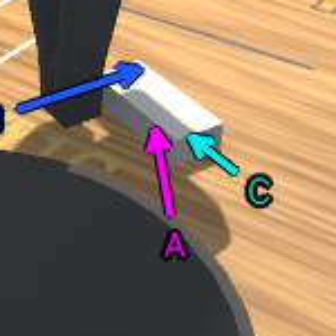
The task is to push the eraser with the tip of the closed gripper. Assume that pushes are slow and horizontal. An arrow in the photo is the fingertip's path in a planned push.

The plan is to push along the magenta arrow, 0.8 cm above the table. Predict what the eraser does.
It slides, and turns counterclockwise by about 15° (seen from above).
